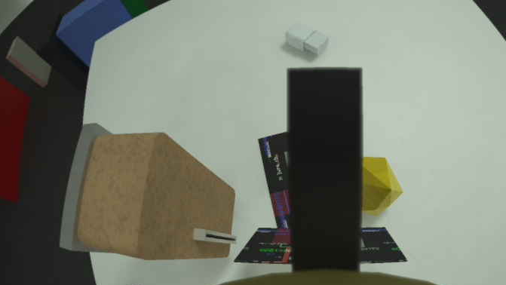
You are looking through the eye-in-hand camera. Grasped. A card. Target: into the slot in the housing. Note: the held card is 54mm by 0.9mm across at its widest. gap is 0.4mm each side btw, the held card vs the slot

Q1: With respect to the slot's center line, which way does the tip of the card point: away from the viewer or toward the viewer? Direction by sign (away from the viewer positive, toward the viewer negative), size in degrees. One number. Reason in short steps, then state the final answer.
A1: If it were straight, the card would be seen about 75° from end-on
It's seen about 74° from end-on
Its rear end leans 75 - 74 = 1° toward the viewer, so its tip points away from the viewer
=> +1
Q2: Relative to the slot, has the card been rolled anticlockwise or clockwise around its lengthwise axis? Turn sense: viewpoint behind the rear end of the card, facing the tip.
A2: anticlockwise
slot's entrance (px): (223, 238)
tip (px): (247, 242)
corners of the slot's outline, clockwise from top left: (206, 233), (235, 238), (235, 241), (206, 237)
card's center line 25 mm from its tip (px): (289, 243)
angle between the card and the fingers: 90 degrees
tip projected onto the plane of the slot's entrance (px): (219, 239)
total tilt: 4 degrees
